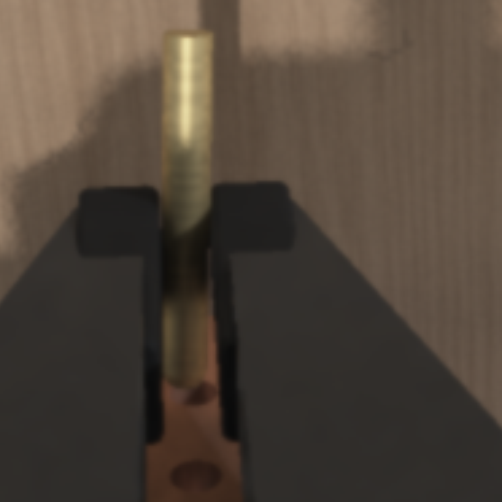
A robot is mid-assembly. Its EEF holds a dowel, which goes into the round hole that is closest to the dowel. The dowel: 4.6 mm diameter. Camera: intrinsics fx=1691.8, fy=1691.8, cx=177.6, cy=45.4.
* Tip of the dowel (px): (183, 387)
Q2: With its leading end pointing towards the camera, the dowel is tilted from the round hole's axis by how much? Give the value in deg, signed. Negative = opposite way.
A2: 10.6
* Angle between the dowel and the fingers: 100.6°
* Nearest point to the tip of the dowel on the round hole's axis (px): (192, 379)
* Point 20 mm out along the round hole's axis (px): (186, 206)
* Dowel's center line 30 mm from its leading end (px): (187, 80)
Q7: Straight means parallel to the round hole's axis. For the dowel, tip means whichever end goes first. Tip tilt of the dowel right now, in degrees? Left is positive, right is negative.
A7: +2.7°
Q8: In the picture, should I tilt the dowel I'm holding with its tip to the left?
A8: No
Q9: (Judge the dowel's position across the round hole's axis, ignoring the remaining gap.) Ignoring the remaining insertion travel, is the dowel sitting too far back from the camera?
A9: No.
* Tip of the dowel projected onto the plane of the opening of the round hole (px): (184, 400)
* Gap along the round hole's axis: 1.5 mm
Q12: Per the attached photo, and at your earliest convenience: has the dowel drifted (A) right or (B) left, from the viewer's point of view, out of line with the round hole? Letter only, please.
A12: B
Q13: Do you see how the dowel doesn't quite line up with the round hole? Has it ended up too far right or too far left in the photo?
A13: It's ended up too far left.
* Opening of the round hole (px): (193, 392)
